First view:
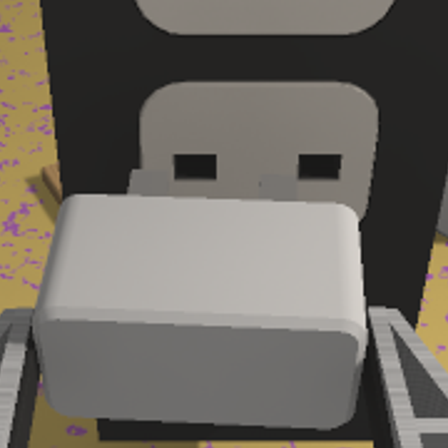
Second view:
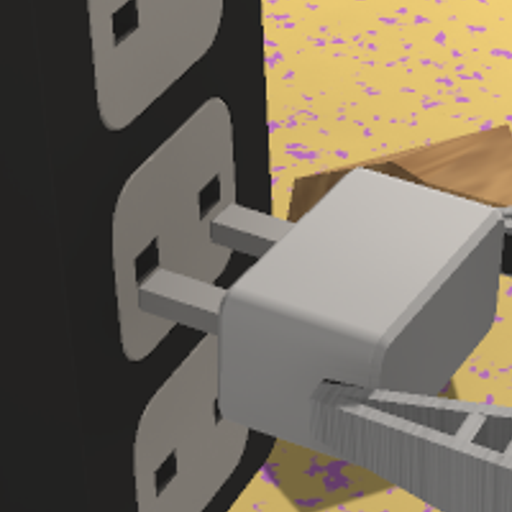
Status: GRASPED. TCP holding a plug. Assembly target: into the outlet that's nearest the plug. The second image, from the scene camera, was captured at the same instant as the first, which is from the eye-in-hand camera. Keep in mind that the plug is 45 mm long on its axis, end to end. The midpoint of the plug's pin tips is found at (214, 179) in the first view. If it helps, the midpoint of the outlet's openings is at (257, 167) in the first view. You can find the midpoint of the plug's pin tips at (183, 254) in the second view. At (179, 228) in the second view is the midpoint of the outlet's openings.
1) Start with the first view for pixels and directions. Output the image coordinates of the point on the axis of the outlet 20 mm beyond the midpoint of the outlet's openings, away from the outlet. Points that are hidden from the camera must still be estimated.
(262, 235)
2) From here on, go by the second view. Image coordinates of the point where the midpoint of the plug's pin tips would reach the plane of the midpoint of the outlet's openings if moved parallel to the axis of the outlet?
(156, 248)
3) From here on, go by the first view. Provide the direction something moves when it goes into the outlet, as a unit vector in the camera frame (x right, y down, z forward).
[0.00, -0.67, 0.74]
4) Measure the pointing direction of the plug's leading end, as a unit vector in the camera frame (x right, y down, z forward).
[0.06, -0.72, 0.69]
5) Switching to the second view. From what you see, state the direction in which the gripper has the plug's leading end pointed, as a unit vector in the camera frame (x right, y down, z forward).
[-0.91, -0.30, 0.30]
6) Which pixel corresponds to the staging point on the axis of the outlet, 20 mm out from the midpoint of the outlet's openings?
(292, 251)
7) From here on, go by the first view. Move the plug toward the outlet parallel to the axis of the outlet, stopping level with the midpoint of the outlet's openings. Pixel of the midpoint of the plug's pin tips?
(213, 164)
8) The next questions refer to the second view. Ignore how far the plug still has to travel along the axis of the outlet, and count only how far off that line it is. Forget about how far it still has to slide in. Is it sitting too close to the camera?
Yes
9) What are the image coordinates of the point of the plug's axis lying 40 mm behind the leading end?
(413, 328)
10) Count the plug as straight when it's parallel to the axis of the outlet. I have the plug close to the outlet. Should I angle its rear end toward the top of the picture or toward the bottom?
Top
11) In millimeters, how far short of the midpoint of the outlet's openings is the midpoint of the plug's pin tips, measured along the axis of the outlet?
5 mm
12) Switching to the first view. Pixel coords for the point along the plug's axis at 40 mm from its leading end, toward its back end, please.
(199, 351)
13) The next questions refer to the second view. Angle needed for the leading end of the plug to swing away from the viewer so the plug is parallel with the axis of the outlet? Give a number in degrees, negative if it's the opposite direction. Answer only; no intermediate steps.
-0.6
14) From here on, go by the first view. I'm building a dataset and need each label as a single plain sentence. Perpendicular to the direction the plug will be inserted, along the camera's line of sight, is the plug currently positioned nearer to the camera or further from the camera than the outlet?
It is positioned nearer to the camera.
